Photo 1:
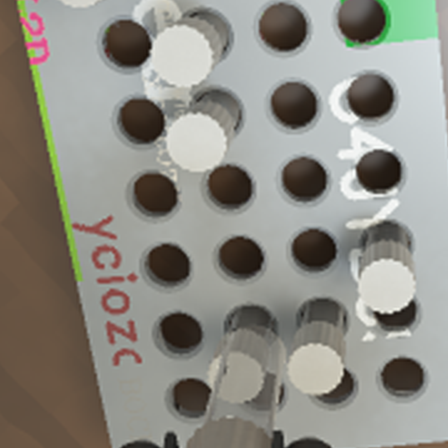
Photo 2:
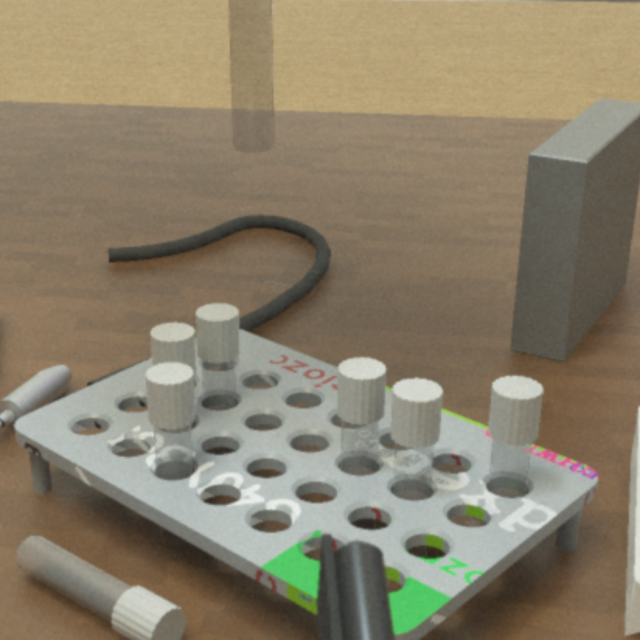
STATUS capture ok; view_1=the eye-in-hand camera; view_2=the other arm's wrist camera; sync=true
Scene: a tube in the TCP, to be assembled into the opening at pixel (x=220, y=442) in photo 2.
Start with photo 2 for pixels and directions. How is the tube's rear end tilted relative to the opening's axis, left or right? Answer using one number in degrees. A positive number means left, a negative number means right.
1
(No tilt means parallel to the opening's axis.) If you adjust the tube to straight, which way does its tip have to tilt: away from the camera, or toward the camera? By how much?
Toward the camera, 2 degrees
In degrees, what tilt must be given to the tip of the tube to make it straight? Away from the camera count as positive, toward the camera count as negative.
-2°
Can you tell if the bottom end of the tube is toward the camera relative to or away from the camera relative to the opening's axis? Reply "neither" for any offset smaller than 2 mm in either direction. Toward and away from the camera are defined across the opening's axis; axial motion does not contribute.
toward
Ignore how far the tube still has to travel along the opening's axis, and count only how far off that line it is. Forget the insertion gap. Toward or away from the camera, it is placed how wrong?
Too much toward the camera
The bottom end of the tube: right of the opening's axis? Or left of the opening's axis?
right
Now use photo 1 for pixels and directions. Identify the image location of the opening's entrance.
(313, 252)
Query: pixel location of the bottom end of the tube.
(255, 351)
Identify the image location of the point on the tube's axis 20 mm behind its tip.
(242, 409)
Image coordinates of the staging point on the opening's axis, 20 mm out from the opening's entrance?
(306, 284)
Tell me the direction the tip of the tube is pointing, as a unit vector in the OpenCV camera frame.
[-0.05, -0.31, 0.95]
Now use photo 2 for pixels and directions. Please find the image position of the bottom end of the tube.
(253, 147)
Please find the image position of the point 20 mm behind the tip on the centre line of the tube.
(251, 54)
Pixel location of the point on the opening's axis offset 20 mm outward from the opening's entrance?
(218, 371)
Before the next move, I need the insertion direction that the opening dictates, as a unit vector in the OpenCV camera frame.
[0.02, 0.89, 0.46]
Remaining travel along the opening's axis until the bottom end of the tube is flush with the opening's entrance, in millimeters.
77.4 mm
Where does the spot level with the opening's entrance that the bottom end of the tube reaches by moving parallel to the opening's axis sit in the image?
(257, 454)
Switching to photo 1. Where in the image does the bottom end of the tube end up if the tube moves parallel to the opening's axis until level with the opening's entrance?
(297, 204)
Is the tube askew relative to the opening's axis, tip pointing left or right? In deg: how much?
1° left
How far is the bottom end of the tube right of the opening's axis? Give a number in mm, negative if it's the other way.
-5.8
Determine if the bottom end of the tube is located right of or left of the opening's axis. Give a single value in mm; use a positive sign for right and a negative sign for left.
-5.8
